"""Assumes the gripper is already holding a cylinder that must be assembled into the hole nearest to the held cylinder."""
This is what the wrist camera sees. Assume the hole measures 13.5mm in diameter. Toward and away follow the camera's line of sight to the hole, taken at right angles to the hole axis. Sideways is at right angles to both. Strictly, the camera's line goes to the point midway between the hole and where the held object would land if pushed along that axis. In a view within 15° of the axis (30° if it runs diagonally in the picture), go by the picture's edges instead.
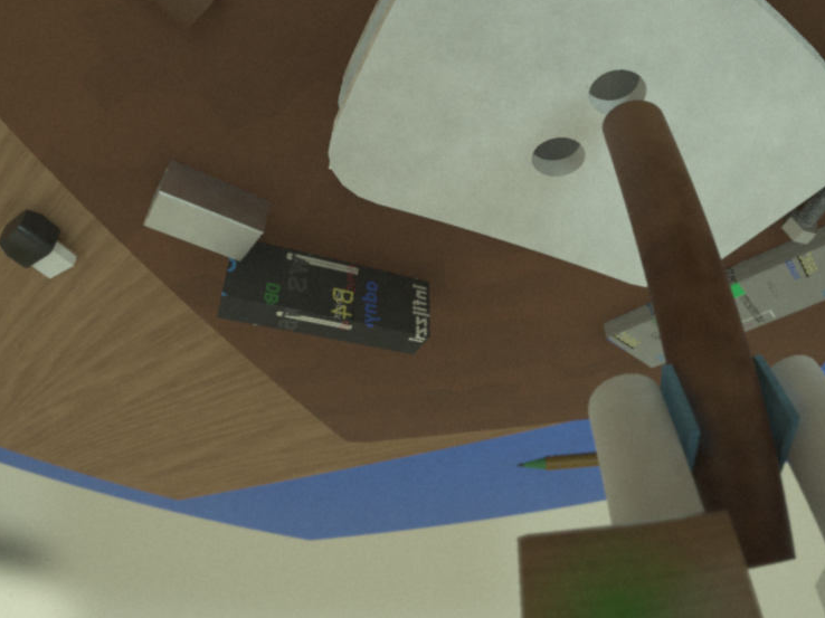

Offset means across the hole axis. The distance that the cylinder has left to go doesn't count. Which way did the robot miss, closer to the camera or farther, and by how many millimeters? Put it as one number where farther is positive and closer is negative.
-2.9 mm
